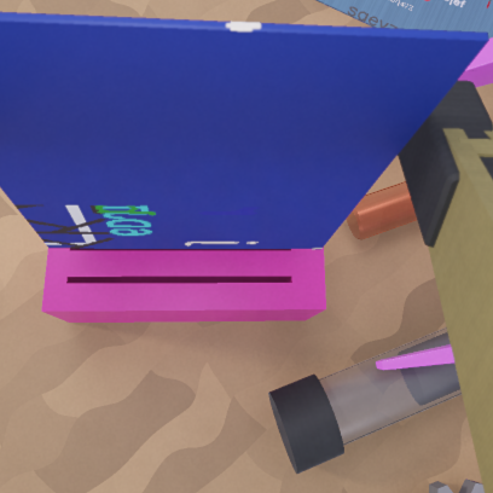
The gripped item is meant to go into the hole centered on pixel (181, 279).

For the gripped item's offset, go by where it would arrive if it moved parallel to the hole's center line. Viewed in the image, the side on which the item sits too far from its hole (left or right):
Right
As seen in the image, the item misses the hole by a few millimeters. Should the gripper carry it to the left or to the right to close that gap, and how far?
To the left, 2.3 mm
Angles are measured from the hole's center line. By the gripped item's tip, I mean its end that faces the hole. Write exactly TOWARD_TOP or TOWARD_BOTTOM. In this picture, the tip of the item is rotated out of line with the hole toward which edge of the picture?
TOWARD_BOTTOM
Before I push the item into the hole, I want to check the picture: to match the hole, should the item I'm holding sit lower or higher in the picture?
lower
